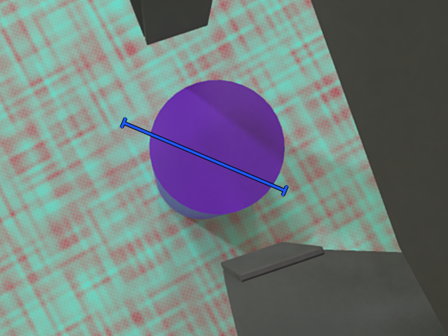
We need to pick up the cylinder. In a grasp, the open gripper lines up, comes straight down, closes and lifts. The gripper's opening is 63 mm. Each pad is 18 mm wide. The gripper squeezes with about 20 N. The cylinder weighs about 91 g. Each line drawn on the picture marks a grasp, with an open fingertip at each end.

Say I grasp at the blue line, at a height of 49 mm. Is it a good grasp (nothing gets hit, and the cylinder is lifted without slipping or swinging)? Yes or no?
Yes
